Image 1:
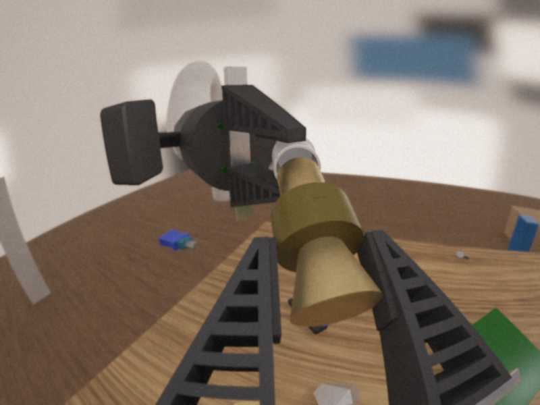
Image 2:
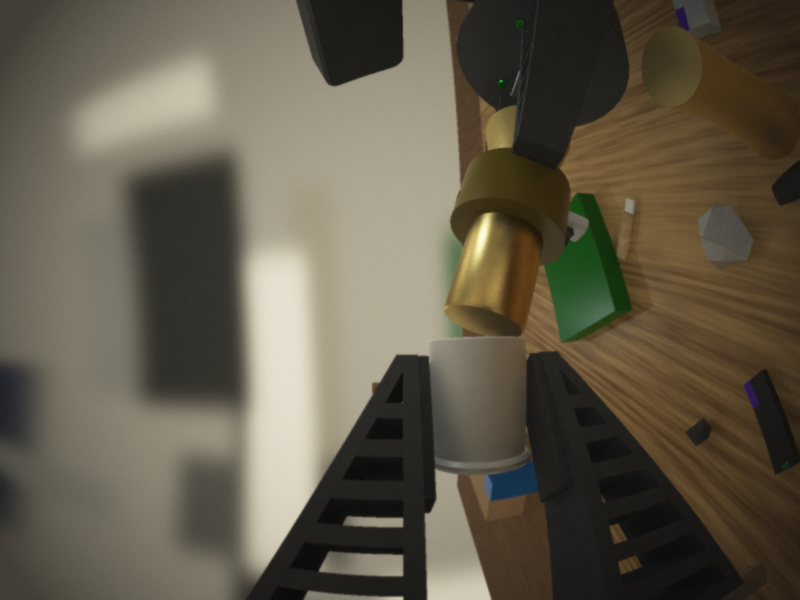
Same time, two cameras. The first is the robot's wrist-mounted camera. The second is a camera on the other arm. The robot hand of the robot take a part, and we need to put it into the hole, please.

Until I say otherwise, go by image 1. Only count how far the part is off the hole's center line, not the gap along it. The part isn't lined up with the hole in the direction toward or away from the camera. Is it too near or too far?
Too far

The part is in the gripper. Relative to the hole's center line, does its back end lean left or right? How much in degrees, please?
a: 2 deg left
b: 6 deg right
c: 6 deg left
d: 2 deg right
d

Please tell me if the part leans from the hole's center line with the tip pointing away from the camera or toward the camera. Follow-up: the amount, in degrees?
toward, 21 deg
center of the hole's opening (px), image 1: [297, 168]
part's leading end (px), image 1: [298, 174]
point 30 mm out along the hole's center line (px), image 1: [303, 190]
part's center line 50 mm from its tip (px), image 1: [324, 264]
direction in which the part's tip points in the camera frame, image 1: [-0.10, -0.71, 0.70]
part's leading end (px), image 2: [482, 323]
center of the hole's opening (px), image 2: [476, 340]
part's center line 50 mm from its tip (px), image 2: [520, 174]
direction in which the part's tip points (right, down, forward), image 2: [-0.34, 0.90, -0.29]
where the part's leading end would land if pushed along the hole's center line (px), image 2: [483, 340]
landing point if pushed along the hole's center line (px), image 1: [297, 171]

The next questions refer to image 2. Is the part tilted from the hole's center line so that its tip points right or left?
left

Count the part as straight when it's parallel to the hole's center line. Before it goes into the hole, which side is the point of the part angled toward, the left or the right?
It's angled toward the left.

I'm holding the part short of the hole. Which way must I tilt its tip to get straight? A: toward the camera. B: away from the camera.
B
